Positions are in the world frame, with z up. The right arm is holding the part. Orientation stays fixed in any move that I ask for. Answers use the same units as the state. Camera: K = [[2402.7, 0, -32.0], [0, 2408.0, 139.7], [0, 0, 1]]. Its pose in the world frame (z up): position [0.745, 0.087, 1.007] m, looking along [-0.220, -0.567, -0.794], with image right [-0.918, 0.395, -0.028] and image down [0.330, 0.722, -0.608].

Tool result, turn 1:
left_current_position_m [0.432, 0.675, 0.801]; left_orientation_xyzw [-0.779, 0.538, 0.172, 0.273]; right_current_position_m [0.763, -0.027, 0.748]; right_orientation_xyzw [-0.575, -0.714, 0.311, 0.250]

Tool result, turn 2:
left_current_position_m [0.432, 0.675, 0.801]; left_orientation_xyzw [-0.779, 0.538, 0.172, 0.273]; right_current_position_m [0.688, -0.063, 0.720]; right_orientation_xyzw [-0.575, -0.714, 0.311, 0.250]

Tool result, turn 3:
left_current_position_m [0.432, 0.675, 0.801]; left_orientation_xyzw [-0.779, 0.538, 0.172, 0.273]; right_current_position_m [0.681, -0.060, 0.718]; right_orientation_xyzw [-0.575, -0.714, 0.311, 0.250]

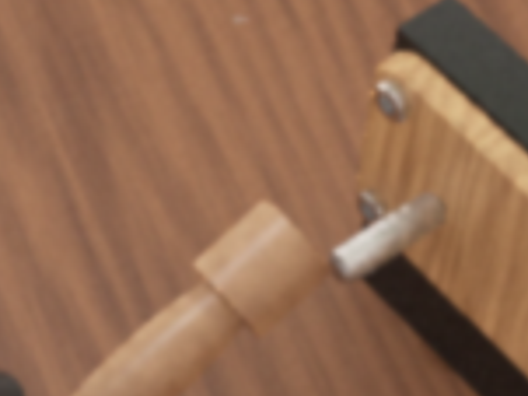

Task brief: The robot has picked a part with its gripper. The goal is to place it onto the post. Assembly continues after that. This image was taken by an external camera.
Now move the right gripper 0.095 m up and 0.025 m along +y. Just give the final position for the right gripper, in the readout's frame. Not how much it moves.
[0.681, -0.035, 0.813]
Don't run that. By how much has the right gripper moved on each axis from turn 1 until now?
[-0.082, -0.033, -0.030]
